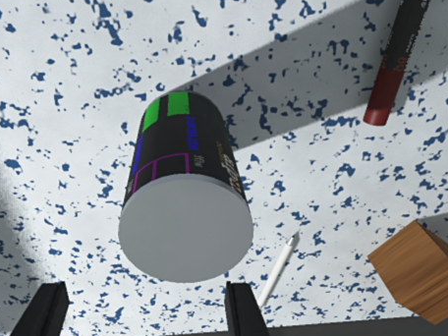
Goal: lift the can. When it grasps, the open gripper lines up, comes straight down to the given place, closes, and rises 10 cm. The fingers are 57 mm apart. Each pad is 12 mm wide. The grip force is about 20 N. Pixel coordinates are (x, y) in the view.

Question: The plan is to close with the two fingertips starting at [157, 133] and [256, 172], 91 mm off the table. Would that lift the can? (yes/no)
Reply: no
